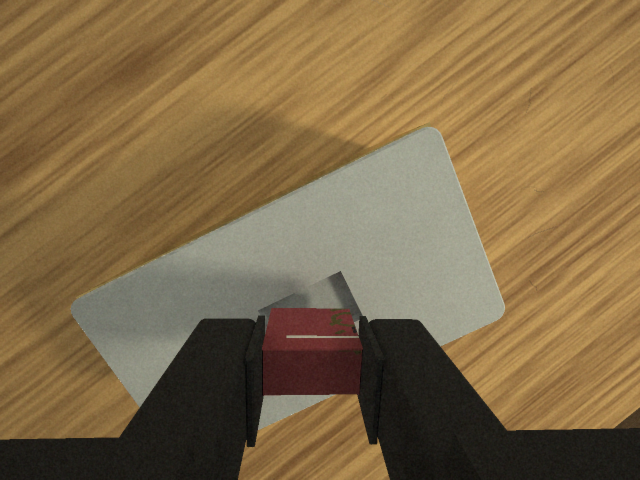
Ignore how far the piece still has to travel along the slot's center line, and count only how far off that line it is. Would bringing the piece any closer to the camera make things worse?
No
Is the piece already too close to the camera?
No
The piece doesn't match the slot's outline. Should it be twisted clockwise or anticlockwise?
anticlockwise
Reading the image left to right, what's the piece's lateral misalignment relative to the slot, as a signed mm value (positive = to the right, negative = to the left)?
-0.6 mm
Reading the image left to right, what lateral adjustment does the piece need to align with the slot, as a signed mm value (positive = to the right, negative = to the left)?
+0.6 mm
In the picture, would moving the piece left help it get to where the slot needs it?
No
